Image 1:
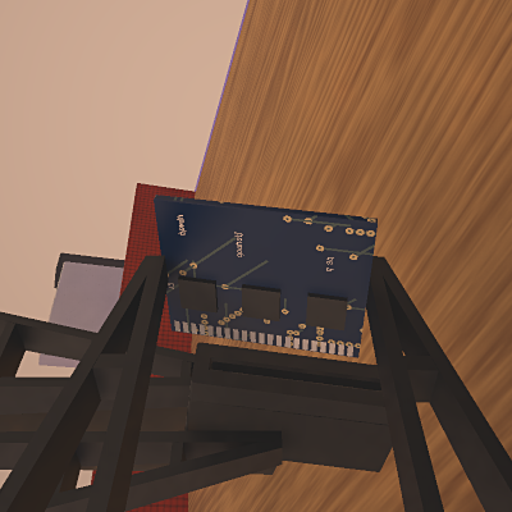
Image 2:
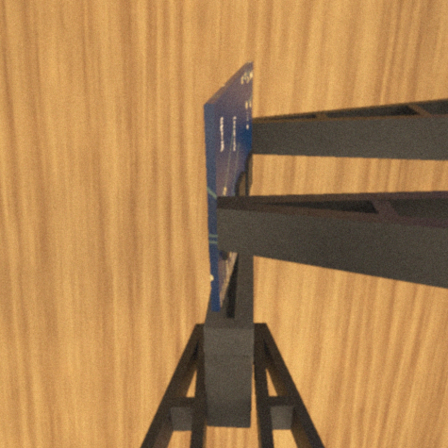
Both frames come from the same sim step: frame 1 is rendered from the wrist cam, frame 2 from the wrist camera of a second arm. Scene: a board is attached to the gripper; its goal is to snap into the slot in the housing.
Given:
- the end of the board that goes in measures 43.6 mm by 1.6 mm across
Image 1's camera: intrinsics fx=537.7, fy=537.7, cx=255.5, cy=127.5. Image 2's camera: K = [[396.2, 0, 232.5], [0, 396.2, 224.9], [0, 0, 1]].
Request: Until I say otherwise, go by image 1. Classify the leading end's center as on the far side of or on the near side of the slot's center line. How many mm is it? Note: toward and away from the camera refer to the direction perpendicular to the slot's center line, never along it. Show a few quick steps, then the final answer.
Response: Image 1: leading end at x=263, y=341, slot at x=301, y=375
Image 2: leading end at x=234, y=250, slot at x=233, y=270
Let g be the gap along the axis, d the offset away from image 1's camera, and s the offset to the right in image 1
s ≈ -10.8 mm
In image 1 it looks 3.6 mm out along the axis: 0.58 g + 0.81 d + 0.05 s = 3.6
In image 2 it looks 4.7 mm out along the axis: 0.88 g + 0.12 d + 0.46 s = 4.7
Solving: g = 11.4 mm, d = -3.1 mm
Answer: near side, 3.1 mm
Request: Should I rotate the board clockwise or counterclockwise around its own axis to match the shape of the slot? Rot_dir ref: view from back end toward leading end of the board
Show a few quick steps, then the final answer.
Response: Across its leading end, its midline runs from x=173, y=328 to x=357, y=355
Matched to the slot, that would run from x=170, y=338 to x=356, y=344
So it's rolled about 7° clockwise
Answer: counterclockwise
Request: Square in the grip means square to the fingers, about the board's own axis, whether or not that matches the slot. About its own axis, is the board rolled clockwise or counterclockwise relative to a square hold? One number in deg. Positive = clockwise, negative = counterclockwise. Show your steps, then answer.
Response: Across its leading end, its midline runs from x=173, y=328 to x=357, y=355
Square in the fingers, that would run from x=170, y=341 to x=356, y=342
So it's rolled about 9° clockwise
Answer: 9
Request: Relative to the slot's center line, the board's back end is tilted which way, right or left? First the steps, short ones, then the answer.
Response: Leading end at x=263, y=341
30 mm back along its center line: x=262, y=246
If it were straight, that would be at x=284, y=247
The difference has a component of 21.2 px left
At about 4.94 px/mm, that's 21.2 / 4.94 = 4.3 mm
Its back end leans asin(4.3 / 30) = 8° that way, so its leading end points right
Answer: left
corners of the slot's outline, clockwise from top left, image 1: x=212, y=359, x=389, y=382, x=391, y=390, x=211, y=367
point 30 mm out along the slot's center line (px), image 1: x=327, y=291
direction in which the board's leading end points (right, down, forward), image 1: [0.01, 0.85, 0.52]
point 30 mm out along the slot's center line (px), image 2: x=234, y=164
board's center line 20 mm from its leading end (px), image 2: x=234, y=173
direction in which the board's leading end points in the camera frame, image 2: [0.00, 0.86, 0.50]
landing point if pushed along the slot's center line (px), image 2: x=234, y=291
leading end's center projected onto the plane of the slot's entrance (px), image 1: x=256, y=371
